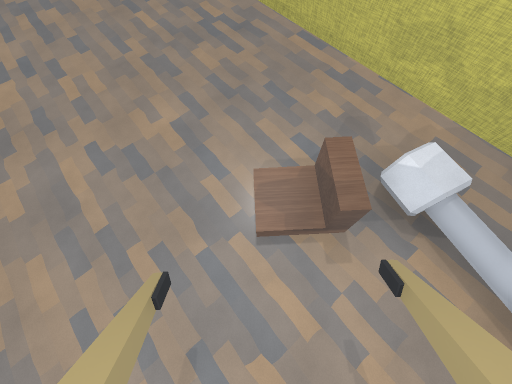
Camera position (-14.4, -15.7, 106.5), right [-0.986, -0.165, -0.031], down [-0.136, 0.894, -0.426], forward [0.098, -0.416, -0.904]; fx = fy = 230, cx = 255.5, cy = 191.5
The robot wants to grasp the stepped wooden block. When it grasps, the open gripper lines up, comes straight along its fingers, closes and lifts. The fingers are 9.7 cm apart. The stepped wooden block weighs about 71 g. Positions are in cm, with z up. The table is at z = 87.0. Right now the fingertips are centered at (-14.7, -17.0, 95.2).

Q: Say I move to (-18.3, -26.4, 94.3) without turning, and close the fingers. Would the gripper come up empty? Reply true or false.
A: true

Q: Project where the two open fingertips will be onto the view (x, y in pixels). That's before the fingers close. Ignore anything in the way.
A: (273, 137) and (421, 128)

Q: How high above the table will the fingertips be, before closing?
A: 7.3 cm
